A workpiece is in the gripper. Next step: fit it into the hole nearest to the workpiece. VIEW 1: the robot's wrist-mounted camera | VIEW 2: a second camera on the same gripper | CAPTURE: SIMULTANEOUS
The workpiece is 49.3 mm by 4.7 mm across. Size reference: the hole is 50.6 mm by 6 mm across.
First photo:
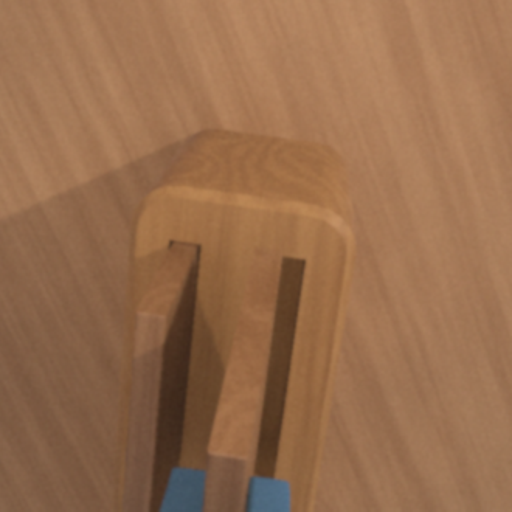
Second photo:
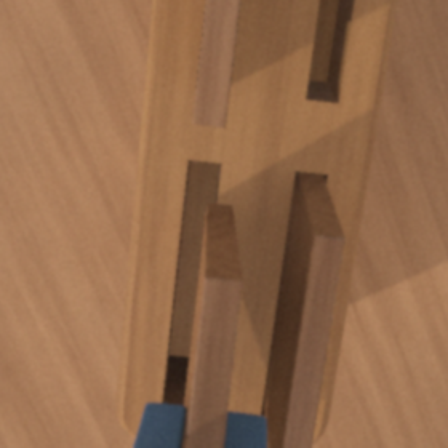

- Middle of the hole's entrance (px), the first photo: [273, 375]
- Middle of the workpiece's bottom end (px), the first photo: [256, 357]
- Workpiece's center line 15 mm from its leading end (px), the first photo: [243, 423]
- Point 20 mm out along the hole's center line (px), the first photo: [263, 449]
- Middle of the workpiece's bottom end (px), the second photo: [204, 337]
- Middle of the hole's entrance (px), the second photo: [190, 289]
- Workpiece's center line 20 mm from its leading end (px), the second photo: [203, 392]
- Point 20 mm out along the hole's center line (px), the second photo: [182, 356]
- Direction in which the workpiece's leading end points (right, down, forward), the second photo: [-0.06, -0.03, 1.00]
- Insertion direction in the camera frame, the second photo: [-0.03, -0.21, 0.98]
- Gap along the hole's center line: 4.6 mm
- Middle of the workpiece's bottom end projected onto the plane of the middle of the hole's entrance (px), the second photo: [205, 323]
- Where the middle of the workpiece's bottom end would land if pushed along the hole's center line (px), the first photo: [258, 343]
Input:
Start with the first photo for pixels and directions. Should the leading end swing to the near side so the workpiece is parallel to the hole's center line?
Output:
No
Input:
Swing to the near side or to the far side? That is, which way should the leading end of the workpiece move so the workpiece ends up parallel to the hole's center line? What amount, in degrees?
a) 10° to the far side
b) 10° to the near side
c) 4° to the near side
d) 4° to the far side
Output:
a
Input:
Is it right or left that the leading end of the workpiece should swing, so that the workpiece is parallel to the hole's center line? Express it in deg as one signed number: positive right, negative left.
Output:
0
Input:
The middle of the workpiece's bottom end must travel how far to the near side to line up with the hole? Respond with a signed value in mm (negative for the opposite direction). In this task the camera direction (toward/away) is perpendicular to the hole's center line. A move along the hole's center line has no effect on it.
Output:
-6.5
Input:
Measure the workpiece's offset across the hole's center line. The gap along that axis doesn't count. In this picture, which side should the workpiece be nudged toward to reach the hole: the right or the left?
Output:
It should be nudged toward the right.
